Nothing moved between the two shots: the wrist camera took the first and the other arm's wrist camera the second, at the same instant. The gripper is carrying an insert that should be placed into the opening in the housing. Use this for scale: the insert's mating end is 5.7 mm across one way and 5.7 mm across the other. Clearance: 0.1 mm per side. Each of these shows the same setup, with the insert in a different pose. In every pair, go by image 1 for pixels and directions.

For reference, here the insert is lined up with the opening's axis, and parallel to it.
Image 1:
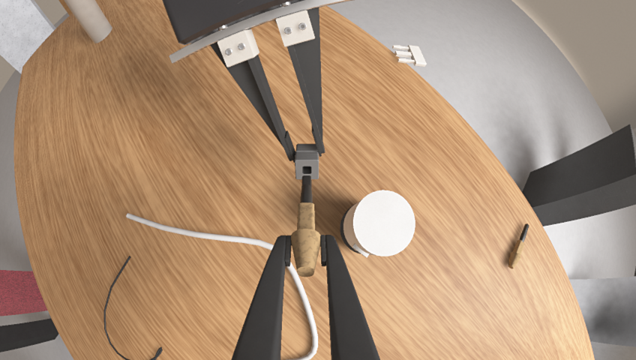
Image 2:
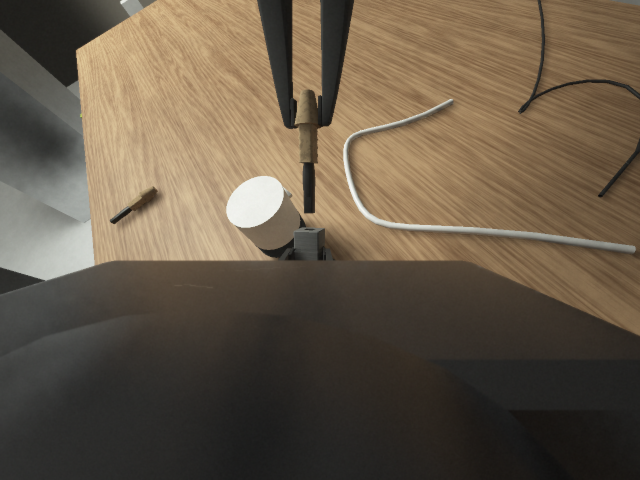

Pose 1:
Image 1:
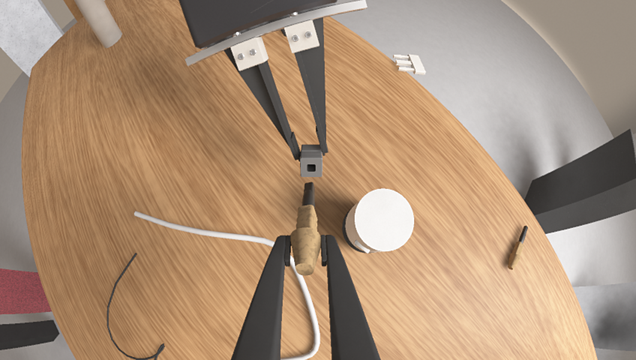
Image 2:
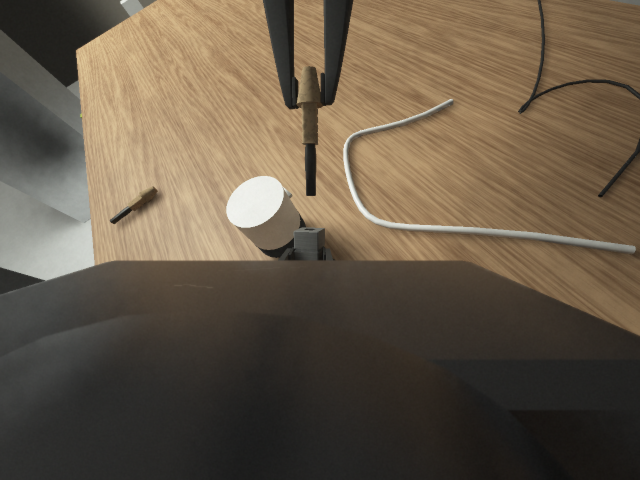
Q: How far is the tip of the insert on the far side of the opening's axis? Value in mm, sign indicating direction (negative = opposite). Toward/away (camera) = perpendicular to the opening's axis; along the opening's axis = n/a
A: 1

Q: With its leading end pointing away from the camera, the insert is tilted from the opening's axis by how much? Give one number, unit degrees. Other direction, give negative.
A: 3

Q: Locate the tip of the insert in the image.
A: (309, 186)

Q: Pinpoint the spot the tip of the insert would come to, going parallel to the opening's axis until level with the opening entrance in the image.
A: (310, 169)

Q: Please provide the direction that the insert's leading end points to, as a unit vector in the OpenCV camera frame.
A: [0.01, -0.51, 0.86]

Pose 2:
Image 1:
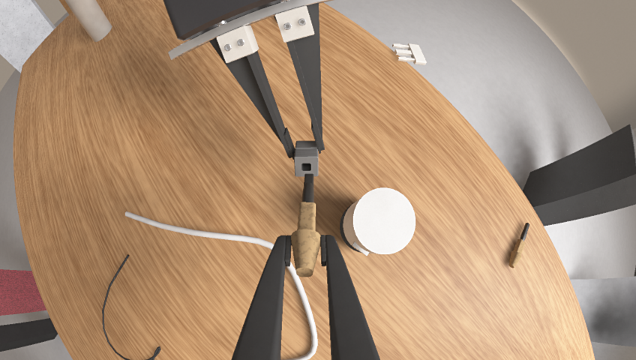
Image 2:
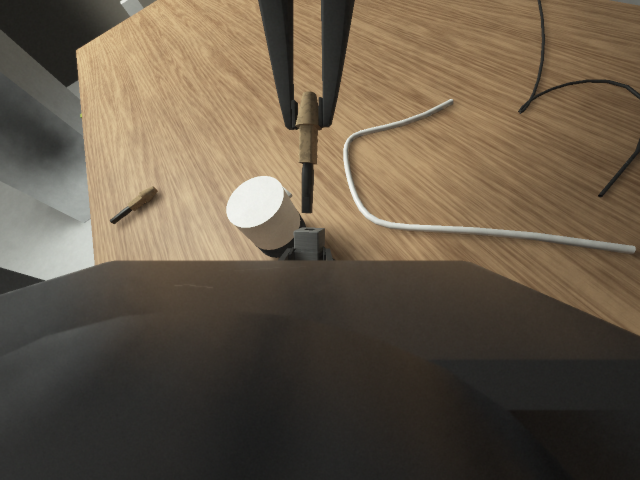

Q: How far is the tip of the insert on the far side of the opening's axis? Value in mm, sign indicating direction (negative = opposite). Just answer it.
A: 1

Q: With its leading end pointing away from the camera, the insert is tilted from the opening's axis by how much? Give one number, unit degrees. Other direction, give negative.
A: -2

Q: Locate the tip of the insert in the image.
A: (309, 177)

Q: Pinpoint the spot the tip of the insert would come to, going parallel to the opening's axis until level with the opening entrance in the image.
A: (309, 168)

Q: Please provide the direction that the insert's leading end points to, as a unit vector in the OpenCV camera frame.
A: [0.01, -0.62, 0.78]

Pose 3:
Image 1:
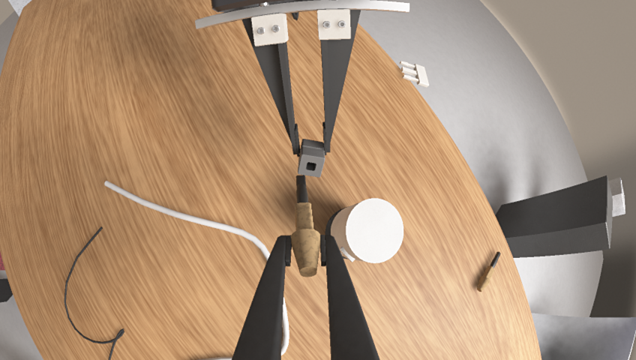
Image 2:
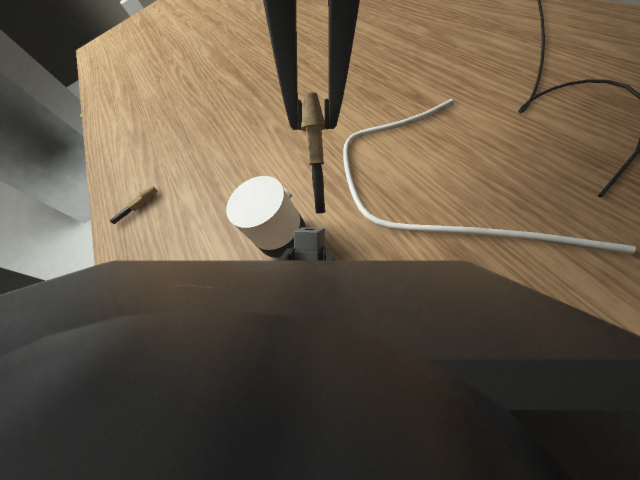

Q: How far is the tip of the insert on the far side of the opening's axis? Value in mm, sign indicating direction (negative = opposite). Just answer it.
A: 3

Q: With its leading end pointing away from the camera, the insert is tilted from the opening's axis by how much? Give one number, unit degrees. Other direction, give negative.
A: 0

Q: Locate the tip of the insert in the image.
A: (300, 178)

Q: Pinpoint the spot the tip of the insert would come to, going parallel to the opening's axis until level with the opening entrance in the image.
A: (301, 169)

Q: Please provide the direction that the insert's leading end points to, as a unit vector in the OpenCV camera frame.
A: [-0.10, -0.60, 0.79]

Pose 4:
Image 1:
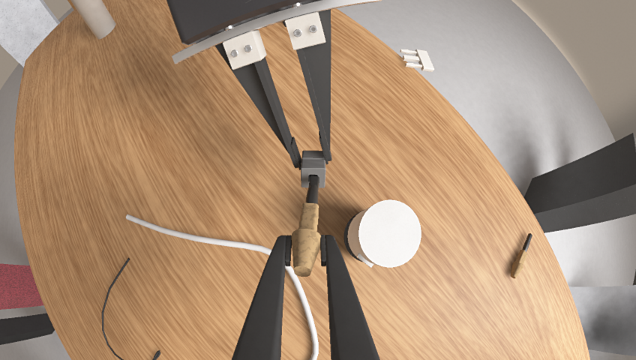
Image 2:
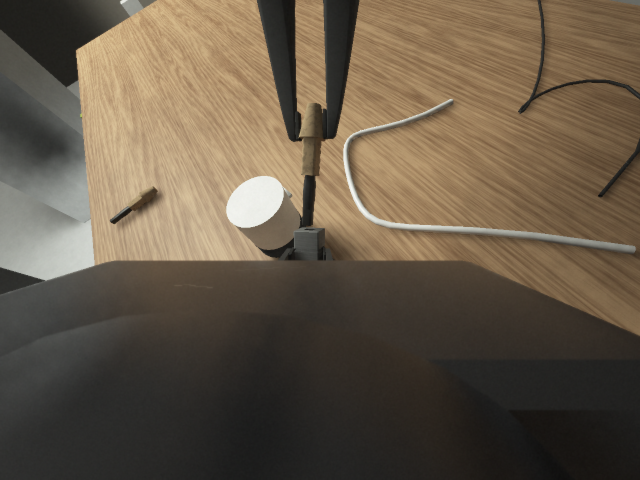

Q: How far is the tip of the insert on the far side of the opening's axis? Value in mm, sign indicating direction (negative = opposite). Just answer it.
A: -1

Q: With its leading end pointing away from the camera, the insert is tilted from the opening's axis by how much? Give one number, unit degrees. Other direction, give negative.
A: 0

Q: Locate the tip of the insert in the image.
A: (314, 179)

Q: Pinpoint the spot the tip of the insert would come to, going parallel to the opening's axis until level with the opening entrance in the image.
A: (314, 177)

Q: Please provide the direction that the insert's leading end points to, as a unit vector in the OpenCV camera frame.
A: [0.07, -0.59, 0.81]
